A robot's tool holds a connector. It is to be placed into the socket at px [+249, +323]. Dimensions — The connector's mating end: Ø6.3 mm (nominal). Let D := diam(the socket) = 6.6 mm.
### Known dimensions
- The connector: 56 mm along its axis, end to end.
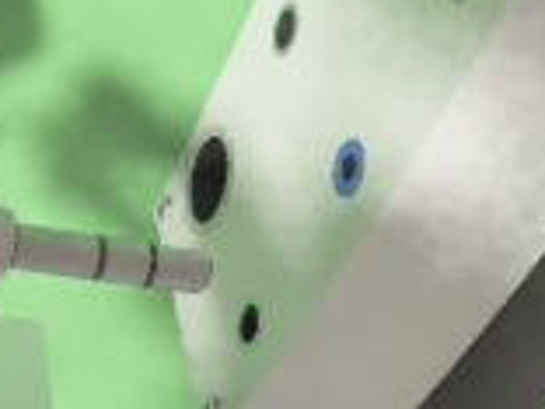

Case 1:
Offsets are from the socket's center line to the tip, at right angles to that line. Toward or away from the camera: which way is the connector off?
Toward the camera
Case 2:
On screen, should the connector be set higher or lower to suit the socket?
lower
